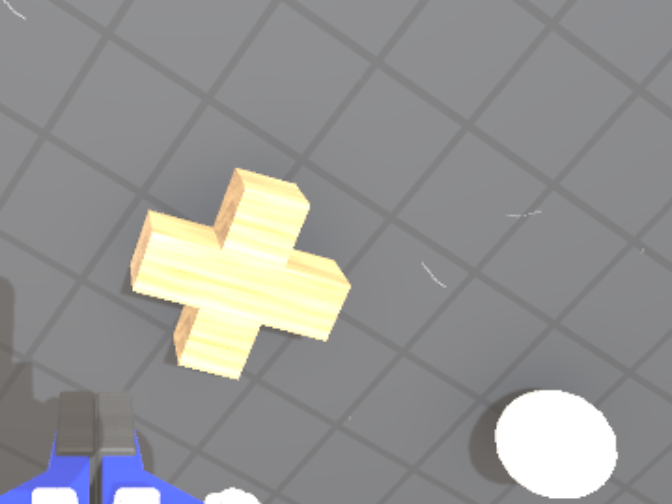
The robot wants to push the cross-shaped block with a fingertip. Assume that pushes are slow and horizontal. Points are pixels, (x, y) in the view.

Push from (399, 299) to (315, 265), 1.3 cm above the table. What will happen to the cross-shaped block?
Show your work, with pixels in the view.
In the view, it goes mostly left.
The center of mass is at (236, 275).
The push's line passes above the center of mass.
Pushing left, above the center of mass, turns it counterclockwise.
Answer: It slides, and turns counterclockwise by about 10° (seen from above).
